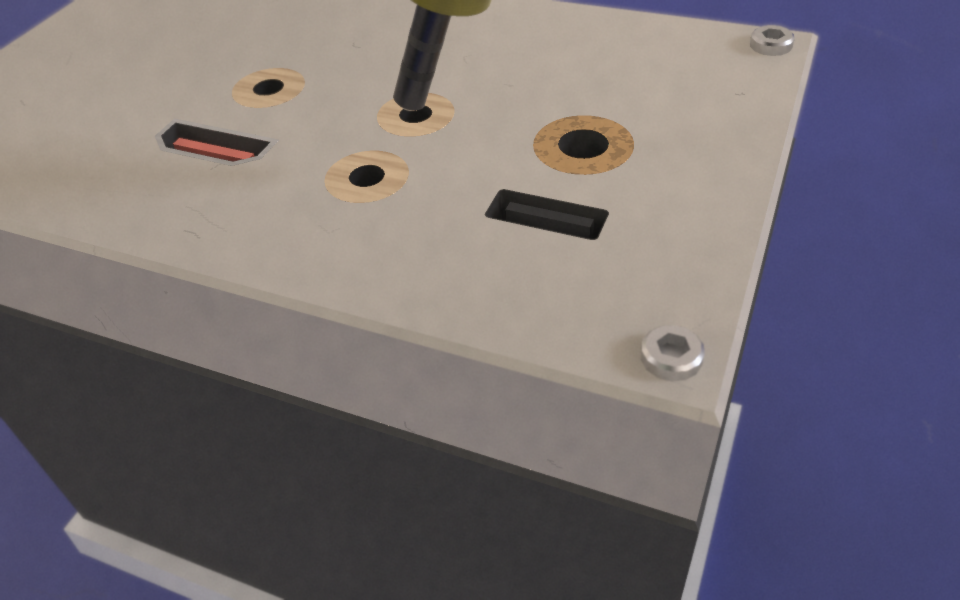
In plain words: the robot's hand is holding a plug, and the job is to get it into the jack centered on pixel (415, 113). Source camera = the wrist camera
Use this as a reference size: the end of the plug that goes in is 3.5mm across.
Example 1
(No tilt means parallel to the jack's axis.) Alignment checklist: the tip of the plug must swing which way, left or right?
right
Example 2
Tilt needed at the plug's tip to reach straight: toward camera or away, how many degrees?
Toward, 7°
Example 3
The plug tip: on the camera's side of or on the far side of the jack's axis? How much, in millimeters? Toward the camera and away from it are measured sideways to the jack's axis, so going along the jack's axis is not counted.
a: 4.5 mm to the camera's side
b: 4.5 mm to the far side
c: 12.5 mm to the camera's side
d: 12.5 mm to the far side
c
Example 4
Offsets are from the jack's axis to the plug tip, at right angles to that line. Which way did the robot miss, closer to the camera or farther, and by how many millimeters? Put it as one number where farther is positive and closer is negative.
-12.5 mm
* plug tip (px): [408, 103]
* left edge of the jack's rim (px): [399, 116]
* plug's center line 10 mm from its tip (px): [430, 21]
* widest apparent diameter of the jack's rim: 33 px
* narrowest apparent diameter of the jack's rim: 18 px
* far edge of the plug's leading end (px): [407, 96]
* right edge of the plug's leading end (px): [419, 105]
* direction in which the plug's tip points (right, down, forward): [-0.28, 0.61, 0.74]
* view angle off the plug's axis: 54°
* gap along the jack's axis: 9.4 mm
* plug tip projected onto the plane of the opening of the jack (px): [418, 174]
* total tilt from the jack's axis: 20°
